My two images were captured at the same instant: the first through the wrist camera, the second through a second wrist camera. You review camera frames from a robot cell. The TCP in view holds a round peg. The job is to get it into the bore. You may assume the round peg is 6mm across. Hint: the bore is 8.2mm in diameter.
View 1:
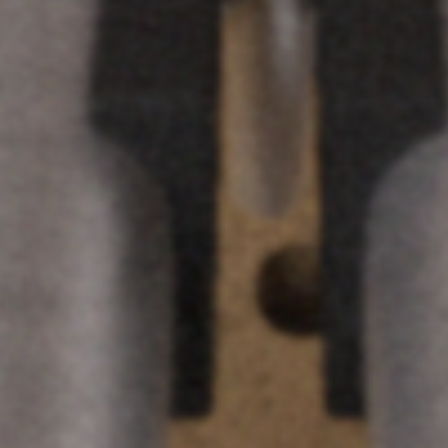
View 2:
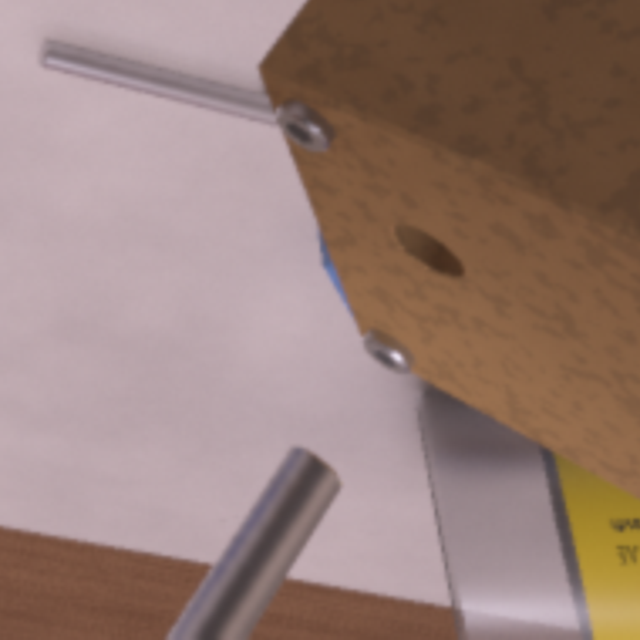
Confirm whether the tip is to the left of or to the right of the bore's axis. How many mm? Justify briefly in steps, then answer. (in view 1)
Tip at [268, 183], bore at [300, 289]
Gap along the axis ≈ 26.0 mm
Pushed straight in, it lands at [268, 281]
Its miss has a component of 32.2 px left
Scale that way ≈ 11.42 px/mm
Offset = 32.2 / 11.42 = 2.8 mm
=> left, 2.8 mm

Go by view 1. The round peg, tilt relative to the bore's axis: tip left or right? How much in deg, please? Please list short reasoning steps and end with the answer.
Tip at [268, 183]
30 mm back along its center line: [268, 39]
If it were straight, that would be at [268, 39]
The difference has a component of 0.0 px left
At about 14.32 px/mm, that's 0.0 / 14.32 = 0.0 mm
Its tail end leans asin(0.0 / 30) = 0° that way
=> 0°
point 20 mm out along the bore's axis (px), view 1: [303, 216]
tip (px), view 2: [317, 464]
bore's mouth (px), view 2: [427, 251]
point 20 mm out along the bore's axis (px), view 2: [332, 398]
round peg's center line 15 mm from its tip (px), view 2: [238, 588]
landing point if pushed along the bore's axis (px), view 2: [441, 269]
